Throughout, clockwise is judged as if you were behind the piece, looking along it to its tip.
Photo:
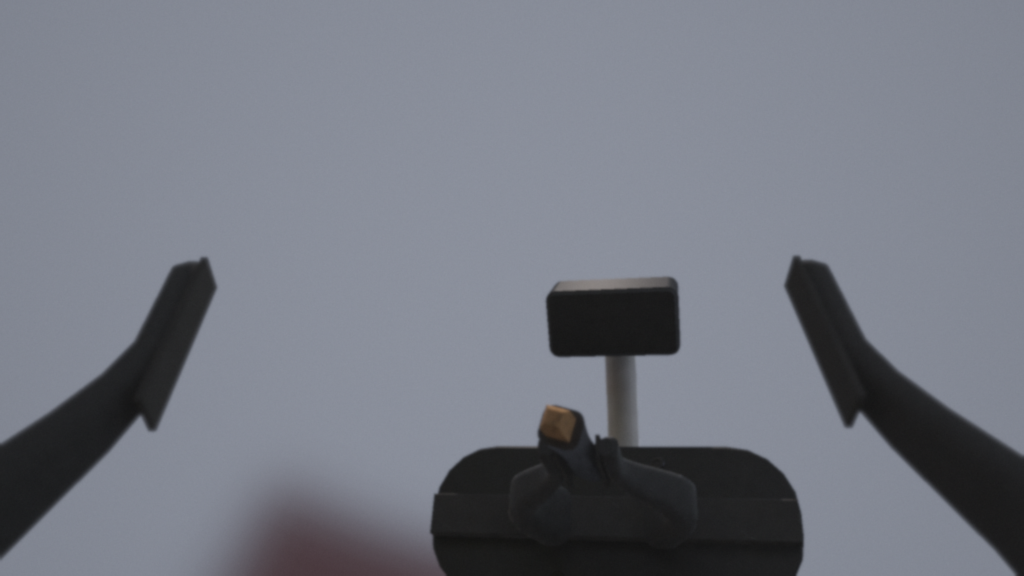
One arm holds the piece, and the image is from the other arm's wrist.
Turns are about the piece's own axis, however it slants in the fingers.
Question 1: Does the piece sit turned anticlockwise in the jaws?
Yes
